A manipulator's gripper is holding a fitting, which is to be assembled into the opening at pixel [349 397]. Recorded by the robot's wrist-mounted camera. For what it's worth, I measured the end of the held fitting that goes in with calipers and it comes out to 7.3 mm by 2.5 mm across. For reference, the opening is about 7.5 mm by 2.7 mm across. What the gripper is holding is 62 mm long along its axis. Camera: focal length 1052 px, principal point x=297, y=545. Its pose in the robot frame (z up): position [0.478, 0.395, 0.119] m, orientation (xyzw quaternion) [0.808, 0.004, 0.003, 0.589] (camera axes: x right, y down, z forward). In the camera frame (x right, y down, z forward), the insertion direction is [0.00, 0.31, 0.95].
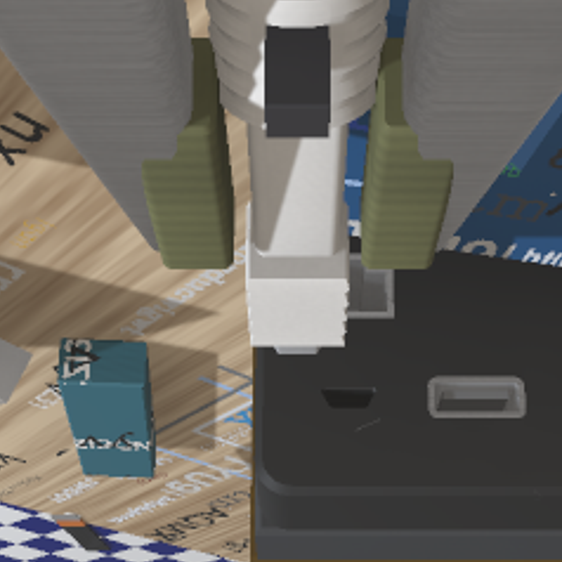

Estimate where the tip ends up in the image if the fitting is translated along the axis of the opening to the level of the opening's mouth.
x=297, y=397

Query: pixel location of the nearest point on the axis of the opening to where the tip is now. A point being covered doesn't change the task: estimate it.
x=354, y=346

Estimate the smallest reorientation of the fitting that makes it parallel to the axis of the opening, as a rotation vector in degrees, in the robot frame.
[0, 0, 0]

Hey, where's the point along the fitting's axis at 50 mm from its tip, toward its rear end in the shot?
x=297, y=67

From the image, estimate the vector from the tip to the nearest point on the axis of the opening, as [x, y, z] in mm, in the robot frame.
[7.5, 0.1, 0.0]

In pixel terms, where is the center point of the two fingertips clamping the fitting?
x=297, y=231

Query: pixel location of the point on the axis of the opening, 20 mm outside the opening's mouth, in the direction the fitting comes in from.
x=356, y=328

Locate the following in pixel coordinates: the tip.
x=297, y=346

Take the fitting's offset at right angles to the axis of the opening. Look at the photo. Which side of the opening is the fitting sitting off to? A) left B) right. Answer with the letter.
A

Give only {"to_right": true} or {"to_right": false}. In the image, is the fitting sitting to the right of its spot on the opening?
{"to_right": false}

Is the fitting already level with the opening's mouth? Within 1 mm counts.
No

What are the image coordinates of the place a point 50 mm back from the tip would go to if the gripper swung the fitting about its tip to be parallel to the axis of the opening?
x=297, y=65
